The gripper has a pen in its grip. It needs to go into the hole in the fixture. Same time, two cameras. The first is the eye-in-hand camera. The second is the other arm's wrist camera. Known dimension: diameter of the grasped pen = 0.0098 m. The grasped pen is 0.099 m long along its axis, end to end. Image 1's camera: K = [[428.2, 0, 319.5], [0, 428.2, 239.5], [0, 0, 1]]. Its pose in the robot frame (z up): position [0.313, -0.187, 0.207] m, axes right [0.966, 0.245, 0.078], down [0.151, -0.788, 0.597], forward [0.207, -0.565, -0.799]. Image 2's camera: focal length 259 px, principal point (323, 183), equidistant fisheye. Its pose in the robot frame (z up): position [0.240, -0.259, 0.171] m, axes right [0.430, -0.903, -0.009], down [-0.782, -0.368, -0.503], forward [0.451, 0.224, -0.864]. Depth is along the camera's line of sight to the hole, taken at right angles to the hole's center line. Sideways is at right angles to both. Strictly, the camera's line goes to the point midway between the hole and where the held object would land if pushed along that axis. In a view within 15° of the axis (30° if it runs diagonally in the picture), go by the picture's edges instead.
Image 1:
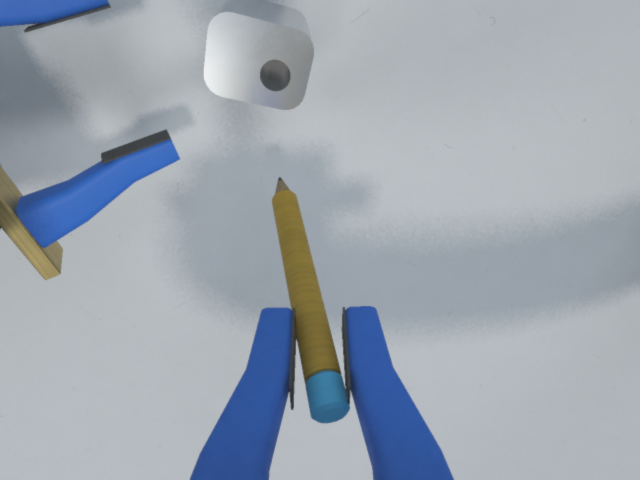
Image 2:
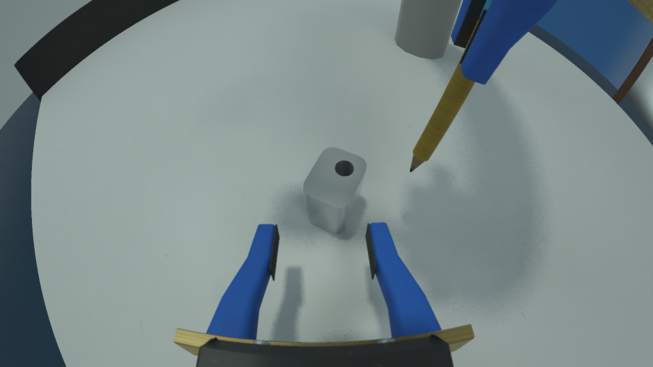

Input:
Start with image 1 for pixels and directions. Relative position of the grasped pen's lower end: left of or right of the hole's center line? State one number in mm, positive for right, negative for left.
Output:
1.8
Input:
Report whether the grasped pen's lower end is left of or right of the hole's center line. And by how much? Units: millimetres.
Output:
1.8 mm right
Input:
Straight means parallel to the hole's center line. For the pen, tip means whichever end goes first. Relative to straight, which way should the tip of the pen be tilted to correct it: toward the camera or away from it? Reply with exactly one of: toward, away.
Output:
away
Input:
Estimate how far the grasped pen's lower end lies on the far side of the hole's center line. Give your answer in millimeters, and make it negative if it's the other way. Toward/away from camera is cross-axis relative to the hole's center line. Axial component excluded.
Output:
37.6
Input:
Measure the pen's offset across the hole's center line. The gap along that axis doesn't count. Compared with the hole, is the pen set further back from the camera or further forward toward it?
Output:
Further back
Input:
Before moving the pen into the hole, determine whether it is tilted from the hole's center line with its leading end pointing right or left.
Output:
left
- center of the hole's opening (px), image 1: (275, 75)
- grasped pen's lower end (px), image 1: (279, 177)
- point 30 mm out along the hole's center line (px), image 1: (274, 103)
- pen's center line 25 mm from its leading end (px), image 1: (288, 217)
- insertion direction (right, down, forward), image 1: [-0.08, -0.60, 0.80]
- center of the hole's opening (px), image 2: (344, 168)
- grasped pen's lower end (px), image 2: (410, 171)
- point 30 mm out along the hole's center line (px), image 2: (347, 134)
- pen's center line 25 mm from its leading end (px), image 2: (429, 141)
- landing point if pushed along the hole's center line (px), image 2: (406, 179)
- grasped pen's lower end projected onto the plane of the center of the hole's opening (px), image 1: (279, 168)
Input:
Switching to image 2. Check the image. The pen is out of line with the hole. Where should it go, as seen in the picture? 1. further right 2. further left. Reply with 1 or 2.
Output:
2
